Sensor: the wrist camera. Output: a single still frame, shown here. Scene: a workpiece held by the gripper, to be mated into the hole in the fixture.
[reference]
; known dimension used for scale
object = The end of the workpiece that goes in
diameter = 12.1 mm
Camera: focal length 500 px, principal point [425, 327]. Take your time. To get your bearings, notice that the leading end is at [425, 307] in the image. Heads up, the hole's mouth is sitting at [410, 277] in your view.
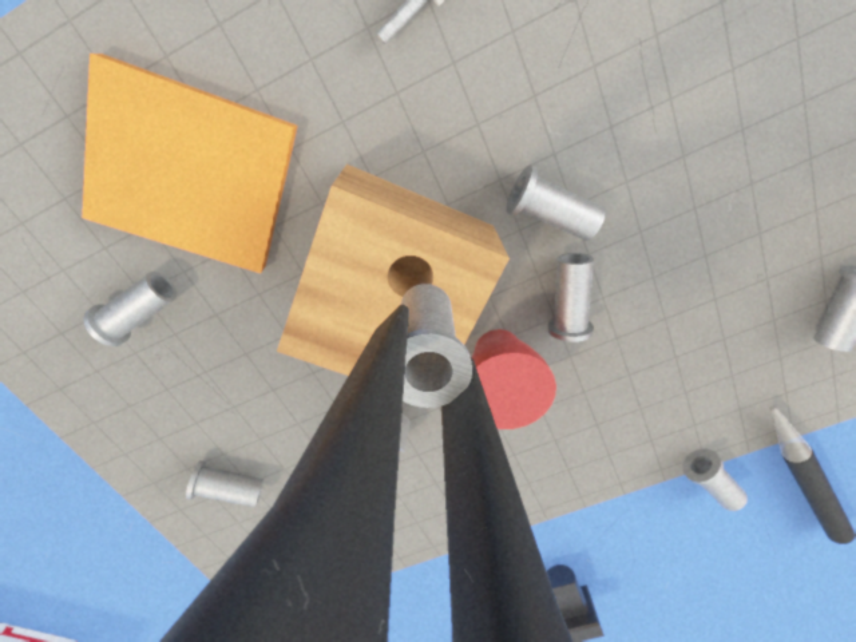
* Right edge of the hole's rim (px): [433, 277]
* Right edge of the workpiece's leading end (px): [451, 307]
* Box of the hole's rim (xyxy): [387, 255, 433, 298]
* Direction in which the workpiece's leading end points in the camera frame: [-0.02, -0.46, 0.89]
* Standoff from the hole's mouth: 29.6 mm
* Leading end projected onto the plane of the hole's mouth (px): [423, 263]
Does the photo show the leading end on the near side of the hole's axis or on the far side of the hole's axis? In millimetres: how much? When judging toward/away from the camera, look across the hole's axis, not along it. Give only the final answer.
4.2 mm to the near side
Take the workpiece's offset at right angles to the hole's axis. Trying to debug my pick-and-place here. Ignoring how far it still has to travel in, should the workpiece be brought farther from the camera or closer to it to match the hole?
Farther
